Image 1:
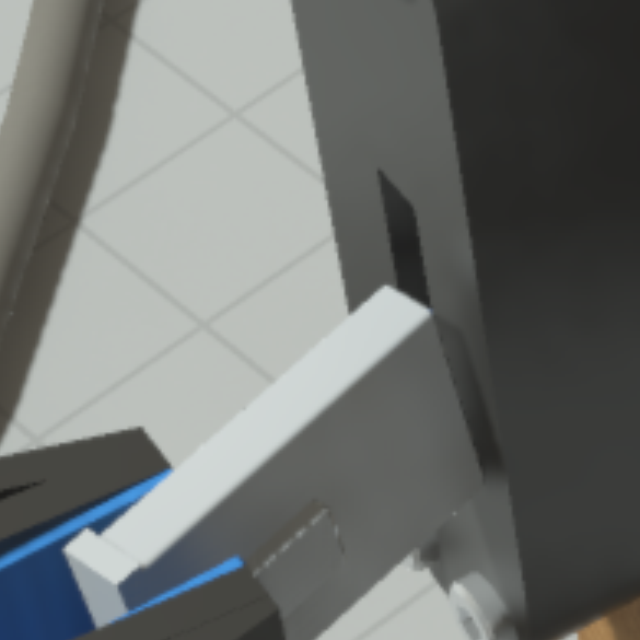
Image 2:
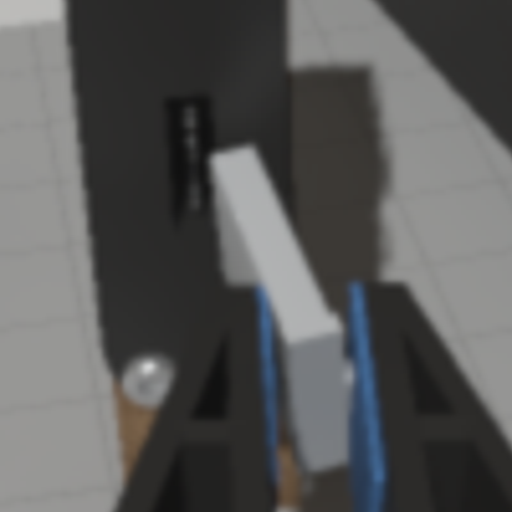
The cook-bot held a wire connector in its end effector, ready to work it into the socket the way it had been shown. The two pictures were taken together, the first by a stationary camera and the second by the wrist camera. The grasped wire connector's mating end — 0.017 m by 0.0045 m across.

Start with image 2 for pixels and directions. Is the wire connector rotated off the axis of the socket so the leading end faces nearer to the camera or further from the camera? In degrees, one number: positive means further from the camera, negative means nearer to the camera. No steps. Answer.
-4
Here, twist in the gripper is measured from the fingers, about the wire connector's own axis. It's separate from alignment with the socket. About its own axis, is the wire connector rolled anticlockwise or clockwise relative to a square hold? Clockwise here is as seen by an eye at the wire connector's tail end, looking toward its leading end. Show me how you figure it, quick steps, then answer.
Across its leading end, its midline runs from [217, 217] to [259, 206]
Square in the fingers, that would run from [217, 215] to [259, 208]
So it's rolled about 6° anticlockwise
Answer: Anticlockwise
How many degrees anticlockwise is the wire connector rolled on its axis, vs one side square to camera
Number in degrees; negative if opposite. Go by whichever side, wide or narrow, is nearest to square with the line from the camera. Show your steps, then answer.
Across its leading end, its midline runs from [217, 217] to [259, 206]
Square to the camera, that would run from [217, 220] to [258, 203]
So it's rolled about 12° clockwise
Answer: -12
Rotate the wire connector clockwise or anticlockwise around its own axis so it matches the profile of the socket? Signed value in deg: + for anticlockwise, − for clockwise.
-3
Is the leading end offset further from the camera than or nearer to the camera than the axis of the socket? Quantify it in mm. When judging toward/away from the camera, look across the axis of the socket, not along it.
Further, 4.9 mm
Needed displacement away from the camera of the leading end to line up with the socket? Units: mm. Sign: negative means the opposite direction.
-4.9
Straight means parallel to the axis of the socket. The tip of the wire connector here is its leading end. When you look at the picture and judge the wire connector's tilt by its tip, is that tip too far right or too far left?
The tip is too far left.
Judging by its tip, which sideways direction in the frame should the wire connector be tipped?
Right
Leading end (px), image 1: [438, 384]
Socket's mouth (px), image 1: [411, 282]
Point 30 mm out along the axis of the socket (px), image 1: [1, 491]
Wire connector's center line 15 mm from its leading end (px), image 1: [274, 531]
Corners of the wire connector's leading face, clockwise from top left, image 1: [385, 280], [434, 309], [489, 485], [442, 456]
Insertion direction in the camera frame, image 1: [0.86, -0.46, 0.23]
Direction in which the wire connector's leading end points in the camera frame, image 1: [0.70, -0.64, 0.32]
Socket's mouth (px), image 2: [192, 167]
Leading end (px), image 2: [238, 212]
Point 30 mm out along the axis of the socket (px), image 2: [192, 368]
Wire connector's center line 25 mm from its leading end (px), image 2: [310, 384]
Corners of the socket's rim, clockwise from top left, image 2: [164, 97], [212, 95], [219, 232], [174, 234]
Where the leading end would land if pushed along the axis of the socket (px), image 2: [238, 204]
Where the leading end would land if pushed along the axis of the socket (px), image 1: [455, 376]
